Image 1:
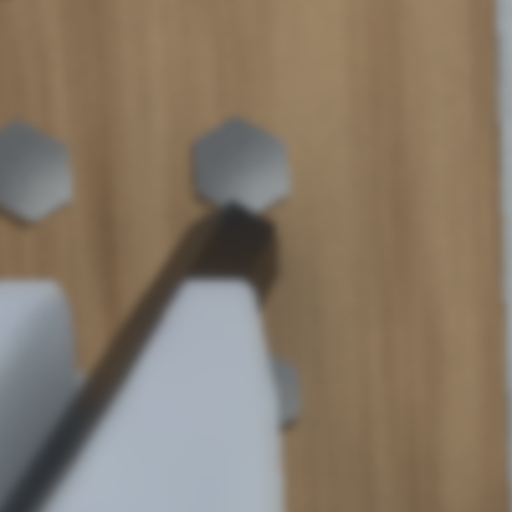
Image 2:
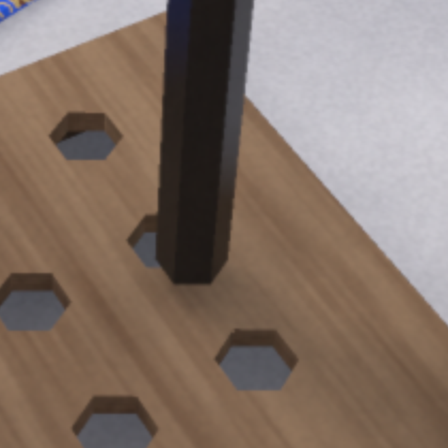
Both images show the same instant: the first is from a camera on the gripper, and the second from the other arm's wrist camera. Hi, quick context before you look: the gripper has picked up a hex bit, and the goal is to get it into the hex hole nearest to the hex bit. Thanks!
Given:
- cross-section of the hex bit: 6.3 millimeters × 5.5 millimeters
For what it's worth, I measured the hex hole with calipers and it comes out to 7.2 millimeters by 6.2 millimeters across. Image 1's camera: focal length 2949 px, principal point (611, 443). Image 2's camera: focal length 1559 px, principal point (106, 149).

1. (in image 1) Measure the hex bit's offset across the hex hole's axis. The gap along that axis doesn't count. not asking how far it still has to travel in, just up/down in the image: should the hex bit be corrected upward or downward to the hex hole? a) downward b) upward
b

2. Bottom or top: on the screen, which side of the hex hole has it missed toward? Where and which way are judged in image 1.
bottom
